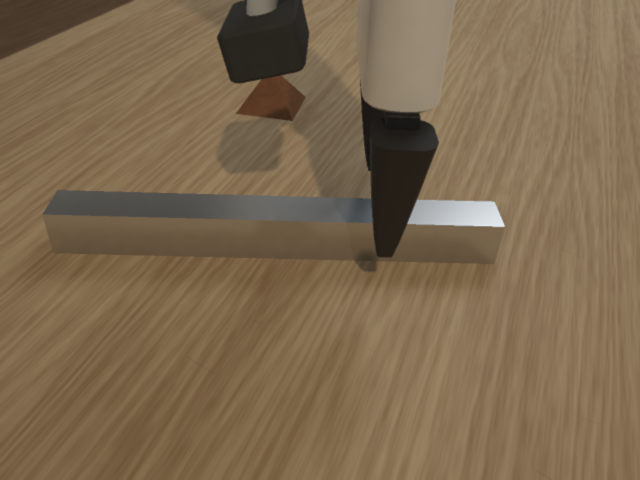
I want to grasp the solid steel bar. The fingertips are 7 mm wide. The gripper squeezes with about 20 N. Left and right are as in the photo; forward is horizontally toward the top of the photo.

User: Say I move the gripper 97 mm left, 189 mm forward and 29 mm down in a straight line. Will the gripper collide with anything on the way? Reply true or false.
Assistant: true
